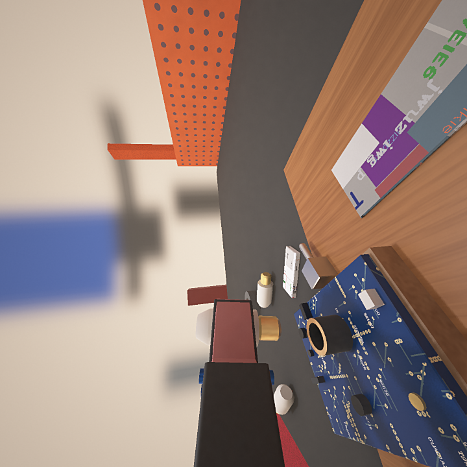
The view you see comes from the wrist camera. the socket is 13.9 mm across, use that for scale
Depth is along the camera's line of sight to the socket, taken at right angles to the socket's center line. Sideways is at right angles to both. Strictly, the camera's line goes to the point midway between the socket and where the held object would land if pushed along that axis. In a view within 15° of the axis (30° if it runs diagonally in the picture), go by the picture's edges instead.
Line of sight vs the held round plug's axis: 75°
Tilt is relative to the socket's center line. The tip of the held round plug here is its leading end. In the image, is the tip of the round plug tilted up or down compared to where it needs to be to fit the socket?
down
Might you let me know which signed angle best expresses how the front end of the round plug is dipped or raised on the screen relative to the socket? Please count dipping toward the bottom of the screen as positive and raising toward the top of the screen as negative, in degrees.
+9°
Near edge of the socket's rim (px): (322, 335)
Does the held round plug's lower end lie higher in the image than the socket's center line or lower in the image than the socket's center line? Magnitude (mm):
Higher, 7.0 mm
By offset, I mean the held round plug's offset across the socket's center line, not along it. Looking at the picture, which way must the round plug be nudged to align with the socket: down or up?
Down
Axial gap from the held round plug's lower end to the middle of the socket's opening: 16.0 mm
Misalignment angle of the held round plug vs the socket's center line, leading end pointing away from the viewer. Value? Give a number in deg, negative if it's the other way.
-4
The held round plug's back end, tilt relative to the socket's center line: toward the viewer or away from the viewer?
Away
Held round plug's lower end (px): (279, 328)
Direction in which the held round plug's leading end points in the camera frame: [1.00, 0.04, 0.03]
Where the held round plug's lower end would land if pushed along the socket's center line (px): (303, 324)
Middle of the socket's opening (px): (315, 336)
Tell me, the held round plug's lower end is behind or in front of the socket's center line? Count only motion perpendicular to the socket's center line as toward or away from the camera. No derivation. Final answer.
Behind
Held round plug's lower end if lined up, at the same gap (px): (289, 340)
